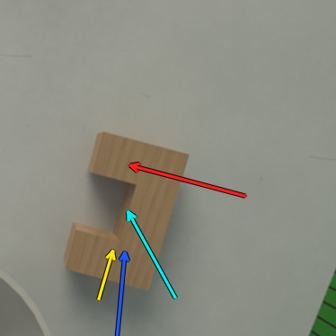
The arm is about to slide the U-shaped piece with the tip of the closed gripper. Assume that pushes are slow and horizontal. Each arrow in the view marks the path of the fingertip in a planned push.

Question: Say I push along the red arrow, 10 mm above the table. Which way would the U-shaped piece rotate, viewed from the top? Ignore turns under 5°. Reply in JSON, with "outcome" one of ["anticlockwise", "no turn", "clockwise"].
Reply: {"outcome": "anticlockwise"}
